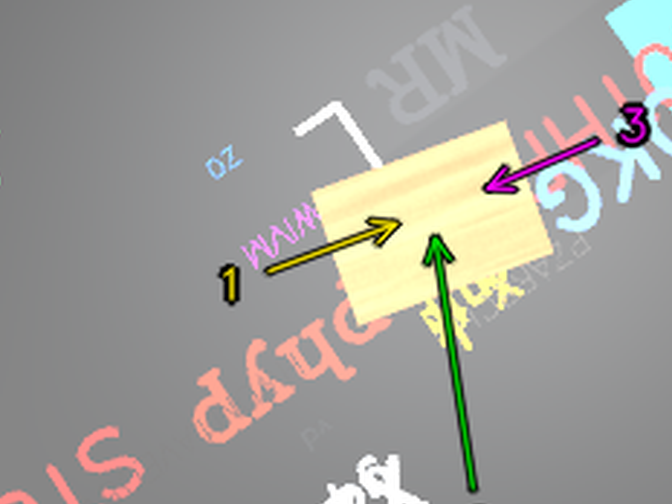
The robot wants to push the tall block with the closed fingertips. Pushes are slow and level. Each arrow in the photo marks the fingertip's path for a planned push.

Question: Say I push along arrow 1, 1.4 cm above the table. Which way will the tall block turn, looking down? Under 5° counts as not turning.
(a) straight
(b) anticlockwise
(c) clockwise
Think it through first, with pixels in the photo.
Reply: The push goes from (268, 271) to (395, 224).
In the photo, it goes mostly right.
The center of mass is at (432, 214).
The push's line passes through the center of mass.
Pushing right, through the center of mass, slides it with almost no turn.
Answer: a
